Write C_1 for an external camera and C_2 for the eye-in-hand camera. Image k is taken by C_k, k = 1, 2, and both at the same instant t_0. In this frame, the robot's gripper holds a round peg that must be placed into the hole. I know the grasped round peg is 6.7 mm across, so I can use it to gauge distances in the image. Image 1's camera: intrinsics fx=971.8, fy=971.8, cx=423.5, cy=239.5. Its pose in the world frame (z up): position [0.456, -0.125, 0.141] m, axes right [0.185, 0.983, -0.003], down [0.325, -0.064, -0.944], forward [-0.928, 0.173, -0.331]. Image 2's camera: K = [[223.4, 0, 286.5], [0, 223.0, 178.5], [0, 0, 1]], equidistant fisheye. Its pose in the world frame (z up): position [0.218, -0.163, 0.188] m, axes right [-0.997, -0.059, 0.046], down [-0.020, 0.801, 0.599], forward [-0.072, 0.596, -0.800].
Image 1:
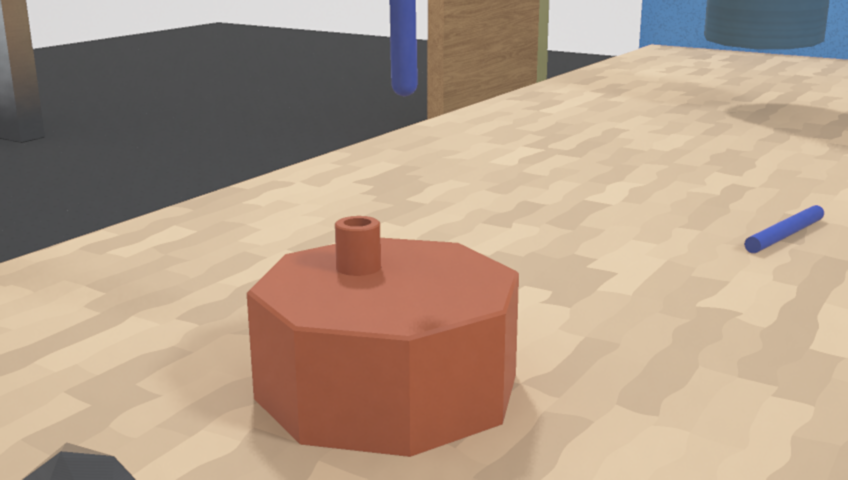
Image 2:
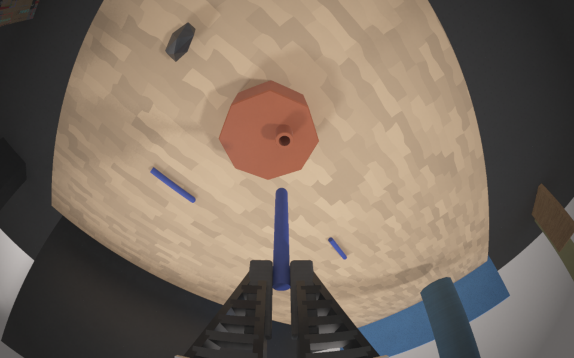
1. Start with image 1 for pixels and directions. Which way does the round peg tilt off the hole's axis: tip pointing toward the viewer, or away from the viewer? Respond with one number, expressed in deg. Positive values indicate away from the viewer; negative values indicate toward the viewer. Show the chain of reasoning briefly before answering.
If it were straight, the round peg would be seen about 79° from end-on
It's seen about 77° from end-on
Its rear end leans 79 - 77 = 2° toward the viewer, so its tip points away from the viewer
Answer: 2
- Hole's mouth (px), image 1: (357, 222)
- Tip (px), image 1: (404, 95)
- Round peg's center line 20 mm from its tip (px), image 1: (402, 16)
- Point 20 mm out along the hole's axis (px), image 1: (355, 149)
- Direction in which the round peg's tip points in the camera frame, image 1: [0.02, 0.93, 0.36]
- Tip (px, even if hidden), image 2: (281, 190)
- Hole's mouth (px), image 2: (284, 140)
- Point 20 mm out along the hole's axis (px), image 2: (285, 156)
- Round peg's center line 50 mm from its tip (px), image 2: (281, 269)
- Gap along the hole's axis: 34.1 mm
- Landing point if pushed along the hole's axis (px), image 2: (280, 157)
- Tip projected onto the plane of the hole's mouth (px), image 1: (406, 221)
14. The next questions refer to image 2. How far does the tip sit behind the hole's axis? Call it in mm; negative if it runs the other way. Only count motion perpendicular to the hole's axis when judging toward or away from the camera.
12.6
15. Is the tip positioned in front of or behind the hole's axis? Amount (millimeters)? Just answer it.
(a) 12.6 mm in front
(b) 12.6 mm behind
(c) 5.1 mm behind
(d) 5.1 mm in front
b
